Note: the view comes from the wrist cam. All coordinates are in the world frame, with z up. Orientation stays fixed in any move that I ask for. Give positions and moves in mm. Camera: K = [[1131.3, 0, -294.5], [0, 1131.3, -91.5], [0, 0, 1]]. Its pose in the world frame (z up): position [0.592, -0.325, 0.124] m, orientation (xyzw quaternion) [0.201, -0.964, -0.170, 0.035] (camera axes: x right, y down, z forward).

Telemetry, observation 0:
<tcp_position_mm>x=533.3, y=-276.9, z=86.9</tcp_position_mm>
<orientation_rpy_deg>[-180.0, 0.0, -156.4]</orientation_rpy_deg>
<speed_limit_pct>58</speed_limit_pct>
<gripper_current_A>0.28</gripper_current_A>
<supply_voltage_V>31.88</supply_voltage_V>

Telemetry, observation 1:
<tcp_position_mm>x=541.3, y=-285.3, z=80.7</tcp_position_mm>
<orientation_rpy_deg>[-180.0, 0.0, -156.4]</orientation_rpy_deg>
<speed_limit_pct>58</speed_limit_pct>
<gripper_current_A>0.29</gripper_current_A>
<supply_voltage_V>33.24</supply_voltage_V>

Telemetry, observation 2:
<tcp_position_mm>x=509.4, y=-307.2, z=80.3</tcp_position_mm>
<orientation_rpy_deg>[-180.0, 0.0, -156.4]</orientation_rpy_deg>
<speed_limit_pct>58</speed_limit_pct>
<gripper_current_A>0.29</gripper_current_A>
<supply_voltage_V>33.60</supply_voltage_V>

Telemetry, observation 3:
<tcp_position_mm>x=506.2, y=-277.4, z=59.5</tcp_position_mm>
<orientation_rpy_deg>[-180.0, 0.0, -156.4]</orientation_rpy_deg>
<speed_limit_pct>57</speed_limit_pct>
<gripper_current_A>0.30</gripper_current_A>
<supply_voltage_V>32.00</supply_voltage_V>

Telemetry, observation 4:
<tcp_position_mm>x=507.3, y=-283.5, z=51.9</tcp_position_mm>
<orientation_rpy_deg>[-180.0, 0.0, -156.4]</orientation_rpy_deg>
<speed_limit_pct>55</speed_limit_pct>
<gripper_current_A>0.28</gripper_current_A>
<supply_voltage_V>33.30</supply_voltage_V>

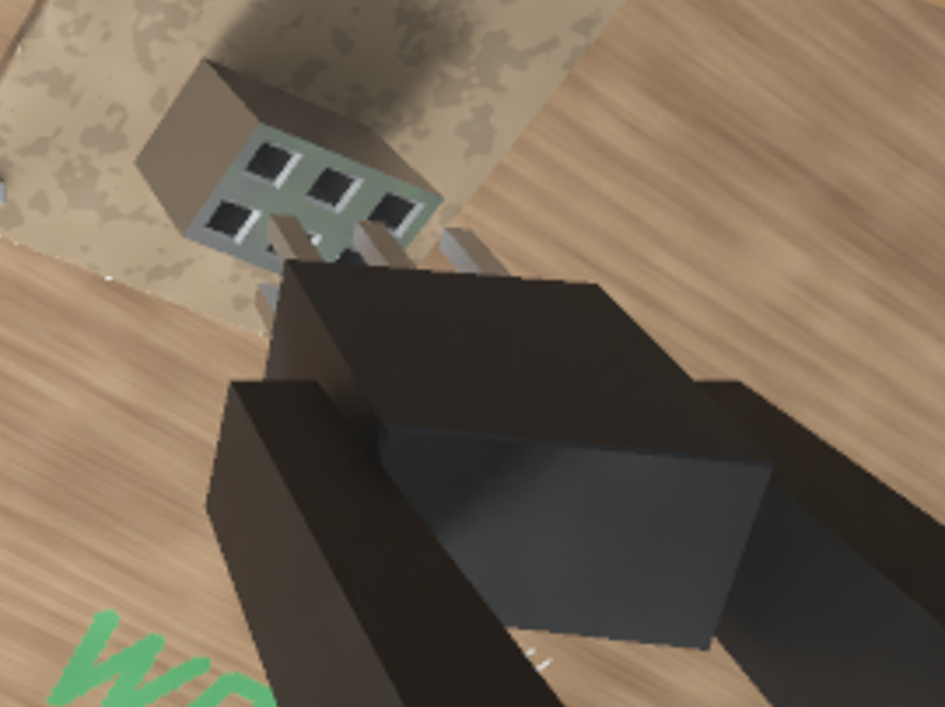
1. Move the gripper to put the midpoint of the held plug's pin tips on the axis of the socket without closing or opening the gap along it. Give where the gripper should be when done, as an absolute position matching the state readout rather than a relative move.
x=503.6, y=-281.3, z=51.9
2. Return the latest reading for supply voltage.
33.30 V
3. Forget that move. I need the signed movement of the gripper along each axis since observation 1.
x=-34.0, y=1.8, z=-28.8
